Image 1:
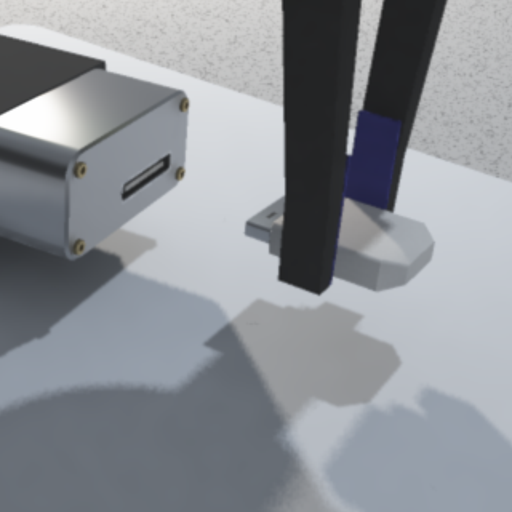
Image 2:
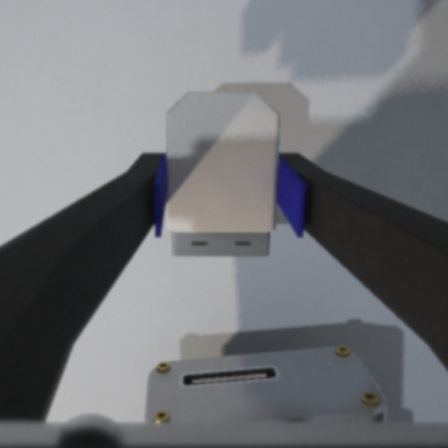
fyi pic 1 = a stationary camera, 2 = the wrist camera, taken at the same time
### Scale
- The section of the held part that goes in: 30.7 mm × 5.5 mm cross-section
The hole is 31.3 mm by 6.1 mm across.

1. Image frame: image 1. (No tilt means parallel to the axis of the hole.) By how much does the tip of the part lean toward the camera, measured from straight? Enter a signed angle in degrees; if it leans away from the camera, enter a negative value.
-4°
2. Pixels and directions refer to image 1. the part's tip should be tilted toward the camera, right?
yes
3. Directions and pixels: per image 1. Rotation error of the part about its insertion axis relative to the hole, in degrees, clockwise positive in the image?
+2
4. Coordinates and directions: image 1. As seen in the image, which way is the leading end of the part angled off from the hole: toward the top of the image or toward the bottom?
top
